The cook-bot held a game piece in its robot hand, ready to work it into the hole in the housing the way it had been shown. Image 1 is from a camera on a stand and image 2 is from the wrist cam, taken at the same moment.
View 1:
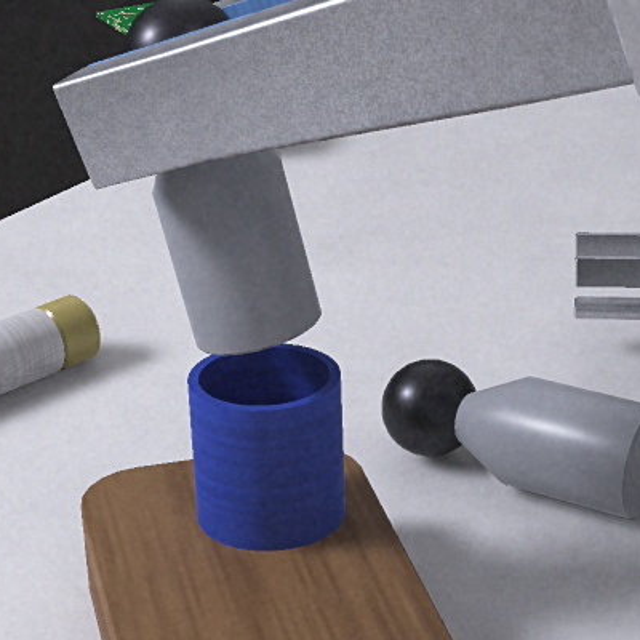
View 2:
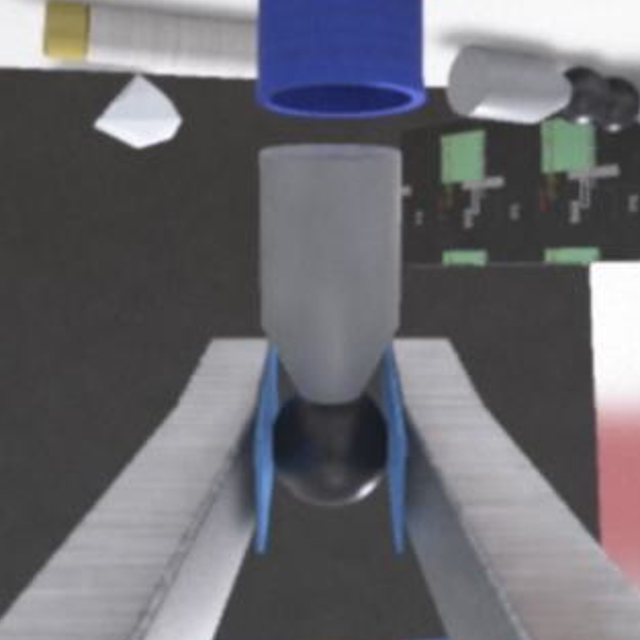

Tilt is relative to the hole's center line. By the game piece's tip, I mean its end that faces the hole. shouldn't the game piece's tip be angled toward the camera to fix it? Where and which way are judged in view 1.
no

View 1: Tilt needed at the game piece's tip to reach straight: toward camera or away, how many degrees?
Away, 6°

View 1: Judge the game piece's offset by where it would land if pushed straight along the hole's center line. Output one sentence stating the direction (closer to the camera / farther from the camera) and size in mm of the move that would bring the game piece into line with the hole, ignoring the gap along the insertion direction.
Move it 1.8 mm closer to the camera.

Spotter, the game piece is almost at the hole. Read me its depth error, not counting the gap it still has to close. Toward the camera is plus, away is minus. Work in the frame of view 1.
-1.8 mm

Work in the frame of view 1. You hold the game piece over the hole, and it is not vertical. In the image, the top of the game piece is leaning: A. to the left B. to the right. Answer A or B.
A

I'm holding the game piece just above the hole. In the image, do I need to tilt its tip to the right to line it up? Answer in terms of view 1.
No
